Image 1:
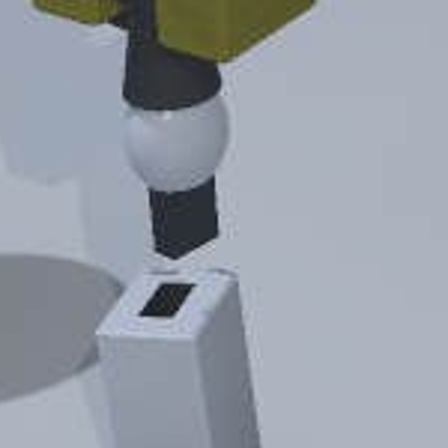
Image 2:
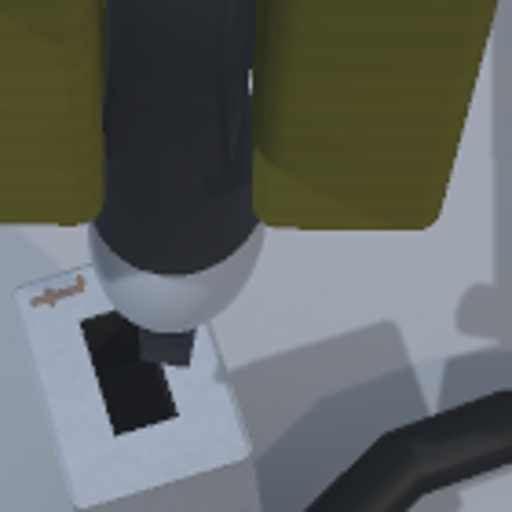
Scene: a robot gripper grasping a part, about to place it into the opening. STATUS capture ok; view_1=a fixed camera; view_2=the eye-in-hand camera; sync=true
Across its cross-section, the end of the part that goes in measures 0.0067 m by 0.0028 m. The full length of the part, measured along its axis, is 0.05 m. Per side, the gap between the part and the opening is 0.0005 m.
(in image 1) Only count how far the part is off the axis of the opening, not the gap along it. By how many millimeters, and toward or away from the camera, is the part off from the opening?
1.9 mm toward the camera.
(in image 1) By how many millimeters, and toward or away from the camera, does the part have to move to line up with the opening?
1.9 mm away from the camera.
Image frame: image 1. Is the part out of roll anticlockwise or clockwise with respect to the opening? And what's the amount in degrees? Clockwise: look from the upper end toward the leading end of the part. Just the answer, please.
27.9° clockwise
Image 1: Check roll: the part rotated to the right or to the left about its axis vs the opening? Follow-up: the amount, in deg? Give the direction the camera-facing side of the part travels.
27.9° left
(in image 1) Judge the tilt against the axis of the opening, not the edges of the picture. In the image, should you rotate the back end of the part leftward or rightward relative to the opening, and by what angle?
Leftward, 2.6°
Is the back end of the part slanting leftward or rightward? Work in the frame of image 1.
It slants rightward.
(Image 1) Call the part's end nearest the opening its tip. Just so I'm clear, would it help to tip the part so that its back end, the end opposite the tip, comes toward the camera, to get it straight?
No
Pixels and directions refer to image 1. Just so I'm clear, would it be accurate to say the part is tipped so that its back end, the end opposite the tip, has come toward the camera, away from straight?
Yes
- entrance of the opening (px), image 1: (167, 299)
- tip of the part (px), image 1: (187, 244)
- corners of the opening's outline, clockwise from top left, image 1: (162, 282), (195, 284), (171, 317), (138, 315)
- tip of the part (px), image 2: (175, 312)
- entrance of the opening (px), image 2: (128, 368)
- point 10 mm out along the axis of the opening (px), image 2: (110, 303)
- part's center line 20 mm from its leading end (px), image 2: (178, 169)
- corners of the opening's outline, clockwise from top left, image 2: (81, 321), (140, 303), (176, 415), (116, 433)
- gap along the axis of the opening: 7.3 mm
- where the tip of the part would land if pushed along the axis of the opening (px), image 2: (185, 359)
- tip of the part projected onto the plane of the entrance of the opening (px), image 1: (196, 303)
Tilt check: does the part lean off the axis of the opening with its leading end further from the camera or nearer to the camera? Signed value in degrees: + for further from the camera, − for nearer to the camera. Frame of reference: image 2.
3.1
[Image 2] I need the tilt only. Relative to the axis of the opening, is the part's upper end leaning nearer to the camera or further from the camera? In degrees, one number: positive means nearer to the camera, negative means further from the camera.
3.1
